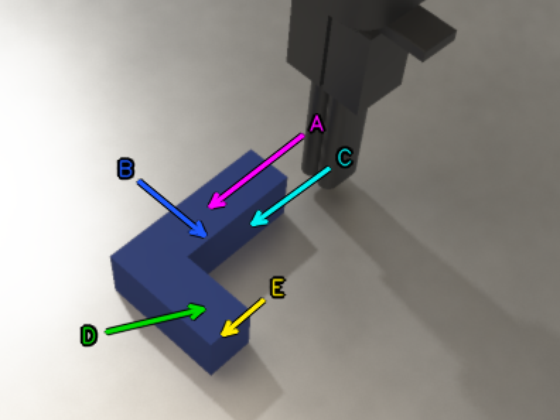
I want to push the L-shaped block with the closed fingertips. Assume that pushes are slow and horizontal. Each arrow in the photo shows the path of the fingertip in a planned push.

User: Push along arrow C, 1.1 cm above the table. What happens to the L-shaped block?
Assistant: It slides along with almost no turn.
